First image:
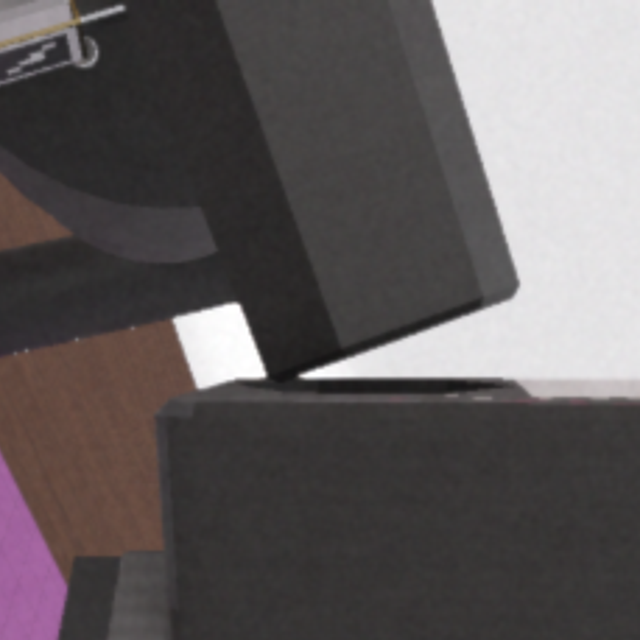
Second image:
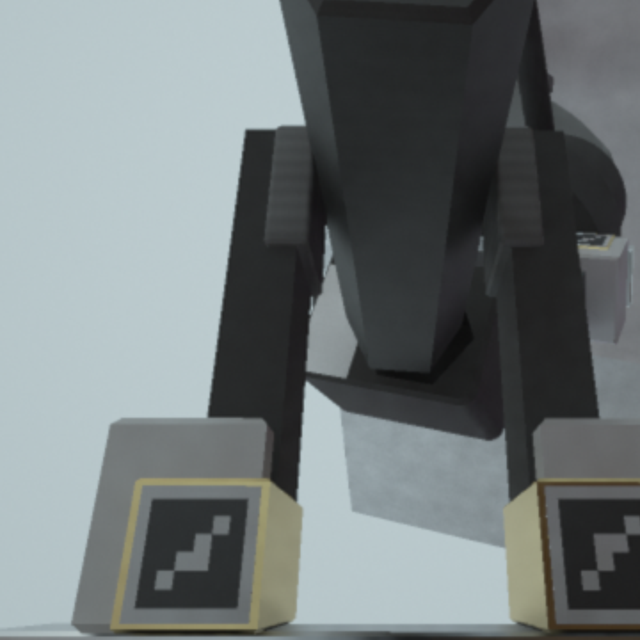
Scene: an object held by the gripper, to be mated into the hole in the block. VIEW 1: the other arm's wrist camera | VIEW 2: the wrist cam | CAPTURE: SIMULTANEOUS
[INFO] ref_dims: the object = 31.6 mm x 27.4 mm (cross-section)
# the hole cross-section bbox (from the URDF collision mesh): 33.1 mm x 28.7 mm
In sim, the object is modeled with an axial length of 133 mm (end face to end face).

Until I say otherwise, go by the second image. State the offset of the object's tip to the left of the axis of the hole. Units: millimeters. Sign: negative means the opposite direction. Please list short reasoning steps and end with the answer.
Tip at (403, 322), hole at (417, 330)
Gap along the axis ≈ 5.0 mm
Pushed straight in, it lands at (409, 329)
Its miss has a component of 8.7 px to the left
Scale that way ≈ 3.45 px/mm
Offset = 8.7 / 3.45 = 2.5 mm
Answer: +2.5
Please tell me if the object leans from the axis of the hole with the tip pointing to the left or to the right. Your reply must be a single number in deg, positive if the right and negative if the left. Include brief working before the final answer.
Tip at (403, 322)
50 mm back along its center line: (403, 244)
If it were straight, that would be at (330, 229)
The difference has a component of 70.4 px to the right
At about 4.41 px/mm, that's 70.4 / 4.41 = 16.0 mm
Its tail end leans asin(16.0 / 50) = 19° that way, so its tip points to the left
Answer: -19
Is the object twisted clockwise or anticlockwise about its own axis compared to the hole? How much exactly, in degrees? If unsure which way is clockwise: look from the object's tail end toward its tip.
anticlockwise, 11°
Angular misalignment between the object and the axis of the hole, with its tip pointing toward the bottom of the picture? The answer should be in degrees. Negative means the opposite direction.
-6
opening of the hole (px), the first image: (376, 385)
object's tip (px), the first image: (398, 340)
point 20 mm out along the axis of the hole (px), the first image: (374, 200)
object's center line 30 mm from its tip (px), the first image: (304, 69)
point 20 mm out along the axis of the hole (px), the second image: (394, 299)
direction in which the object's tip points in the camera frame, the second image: [-0.01, 0.48, 0.88]
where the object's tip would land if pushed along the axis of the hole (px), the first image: (398, 385)
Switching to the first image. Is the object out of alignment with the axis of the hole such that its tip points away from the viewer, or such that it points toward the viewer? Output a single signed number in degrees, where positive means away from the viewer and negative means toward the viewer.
-2
